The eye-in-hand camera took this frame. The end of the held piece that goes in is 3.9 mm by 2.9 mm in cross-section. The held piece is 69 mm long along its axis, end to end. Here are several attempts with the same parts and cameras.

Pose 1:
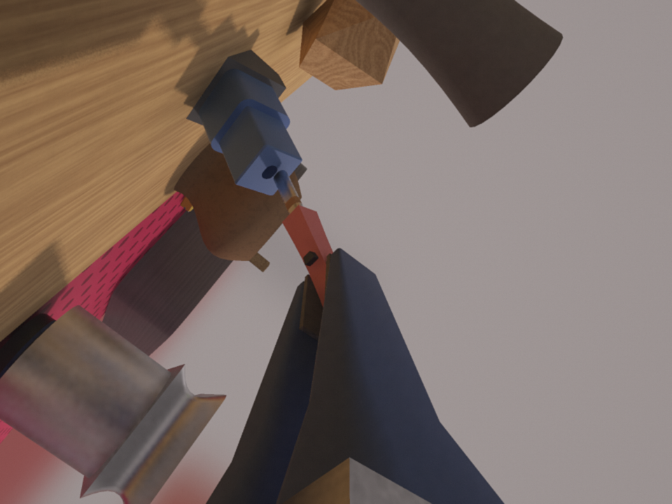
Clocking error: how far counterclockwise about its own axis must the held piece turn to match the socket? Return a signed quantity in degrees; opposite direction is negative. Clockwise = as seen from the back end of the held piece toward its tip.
2

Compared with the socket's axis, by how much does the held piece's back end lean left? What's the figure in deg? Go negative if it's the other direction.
0

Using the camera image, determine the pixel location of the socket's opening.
[269, 172]

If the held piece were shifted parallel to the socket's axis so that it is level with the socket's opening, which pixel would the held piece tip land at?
[278, 172]

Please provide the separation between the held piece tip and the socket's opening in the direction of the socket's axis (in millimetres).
1

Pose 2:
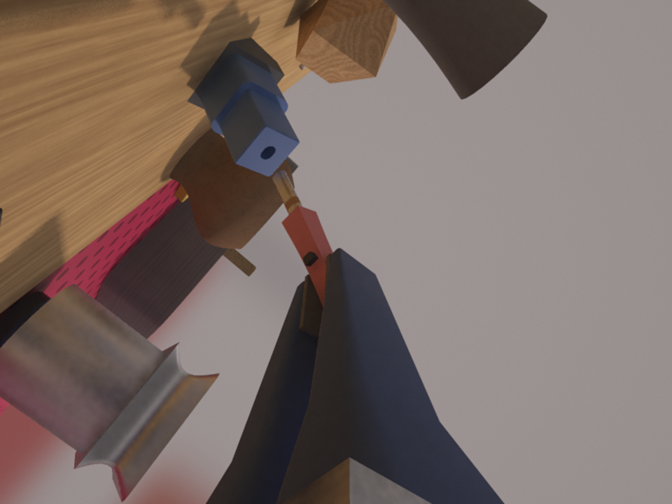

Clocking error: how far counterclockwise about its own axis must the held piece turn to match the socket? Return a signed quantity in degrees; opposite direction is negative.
0

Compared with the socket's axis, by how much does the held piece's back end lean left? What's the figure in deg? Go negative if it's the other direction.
0

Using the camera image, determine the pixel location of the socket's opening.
[268, 152]

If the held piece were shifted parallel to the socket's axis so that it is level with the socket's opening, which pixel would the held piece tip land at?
[268, 152]

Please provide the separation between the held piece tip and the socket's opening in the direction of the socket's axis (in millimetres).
9

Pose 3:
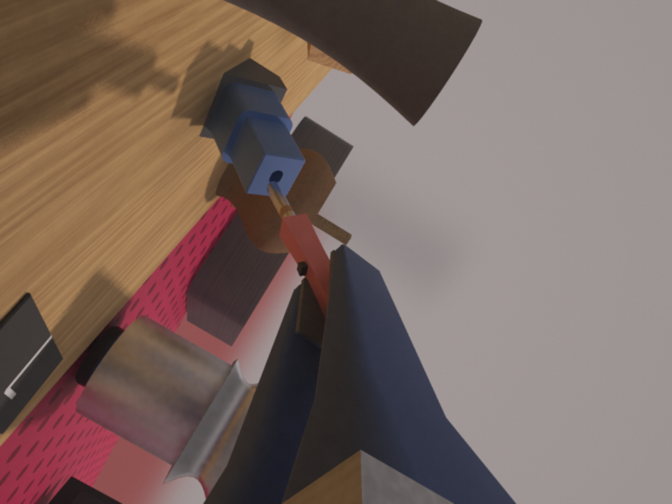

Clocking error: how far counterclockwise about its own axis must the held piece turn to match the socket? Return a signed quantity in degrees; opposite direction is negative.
-17

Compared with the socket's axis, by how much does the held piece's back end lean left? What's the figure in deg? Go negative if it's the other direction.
-2

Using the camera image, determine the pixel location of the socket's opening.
[276, 177]

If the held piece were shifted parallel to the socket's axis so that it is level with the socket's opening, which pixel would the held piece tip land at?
[266, 176]

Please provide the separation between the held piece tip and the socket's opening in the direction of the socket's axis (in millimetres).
4

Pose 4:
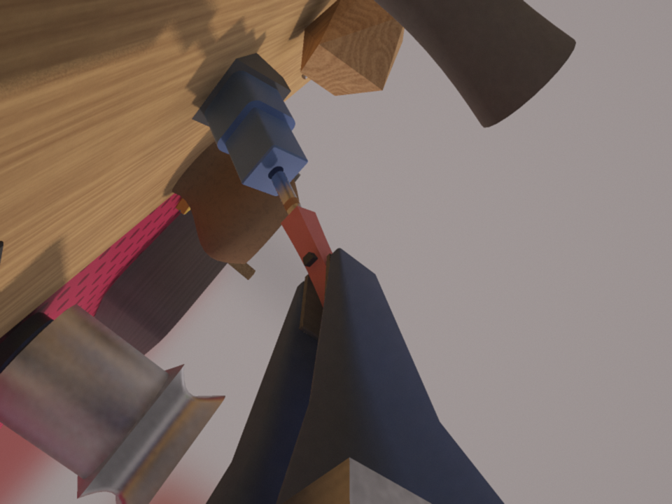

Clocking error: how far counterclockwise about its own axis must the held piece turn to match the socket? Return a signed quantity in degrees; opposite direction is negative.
0

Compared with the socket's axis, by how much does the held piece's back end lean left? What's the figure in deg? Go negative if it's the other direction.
0

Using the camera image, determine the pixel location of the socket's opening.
[275, 172]

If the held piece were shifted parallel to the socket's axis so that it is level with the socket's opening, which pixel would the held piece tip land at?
[275, 172]

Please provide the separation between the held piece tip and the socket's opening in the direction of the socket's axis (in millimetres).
2

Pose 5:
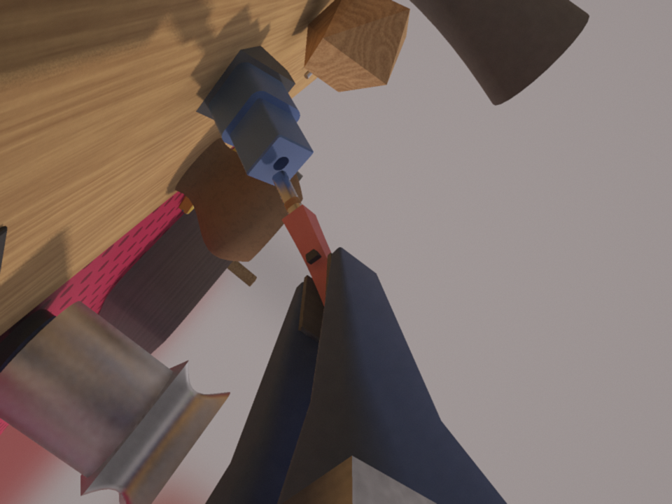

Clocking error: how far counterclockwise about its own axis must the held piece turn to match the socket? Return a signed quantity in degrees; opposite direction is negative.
15

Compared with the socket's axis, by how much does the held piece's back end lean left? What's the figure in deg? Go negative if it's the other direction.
1

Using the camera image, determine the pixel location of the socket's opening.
[281, 163]

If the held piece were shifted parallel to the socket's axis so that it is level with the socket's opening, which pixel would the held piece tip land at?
[276, 170]

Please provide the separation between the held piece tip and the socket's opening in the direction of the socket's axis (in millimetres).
2

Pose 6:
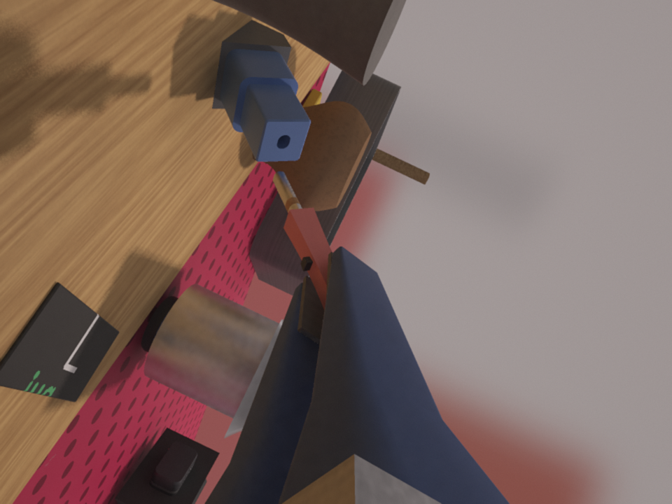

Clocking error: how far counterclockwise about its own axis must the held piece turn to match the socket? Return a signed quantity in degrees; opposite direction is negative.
0

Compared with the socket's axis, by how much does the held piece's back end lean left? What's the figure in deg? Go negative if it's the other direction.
0

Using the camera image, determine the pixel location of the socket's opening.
[283, 142]

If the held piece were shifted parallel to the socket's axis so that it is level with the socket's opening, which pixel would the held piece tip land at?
[266, 151]

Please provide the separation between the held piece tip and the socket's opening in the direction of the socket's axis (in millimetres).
9

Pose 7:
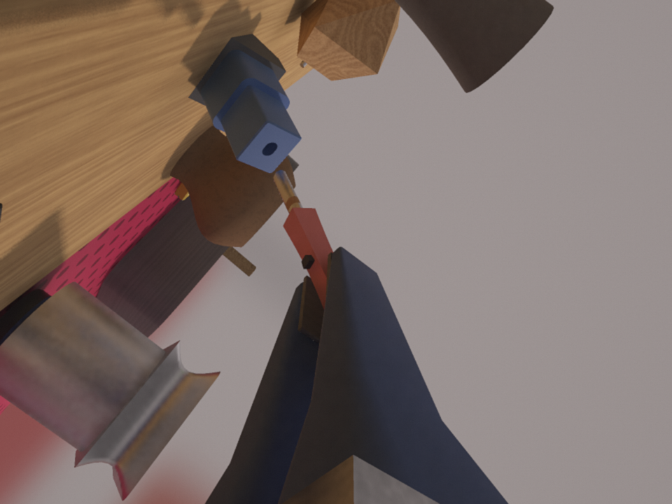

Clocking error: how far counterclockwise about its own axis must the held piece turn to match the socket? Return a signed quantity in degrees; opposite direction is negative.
-18

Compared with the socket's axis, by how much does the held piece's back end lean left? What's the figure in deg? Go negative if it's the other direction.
0

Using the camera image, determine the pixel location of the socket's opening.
[269, 149]

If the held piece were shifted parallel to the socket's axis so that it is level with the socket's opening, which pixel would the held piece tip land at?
[268, 153]

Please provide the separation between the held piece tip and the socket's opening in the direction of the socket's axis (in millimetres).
9

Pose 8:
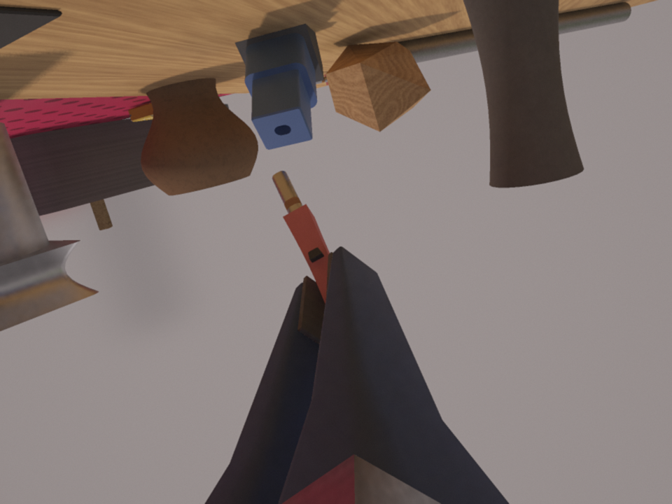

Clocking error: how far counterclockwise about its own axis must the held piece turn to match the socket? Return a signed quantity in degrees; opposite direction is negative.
-4

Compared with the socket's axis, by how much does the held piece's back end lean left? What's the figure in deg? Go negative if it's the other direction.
-18

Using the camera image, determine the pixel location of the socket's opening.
[282, 130]

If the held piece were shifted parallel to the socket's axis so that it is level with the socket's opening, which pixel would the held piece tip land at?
[278, 127]

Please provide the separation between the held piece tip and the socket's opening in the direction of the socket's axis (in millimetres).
17
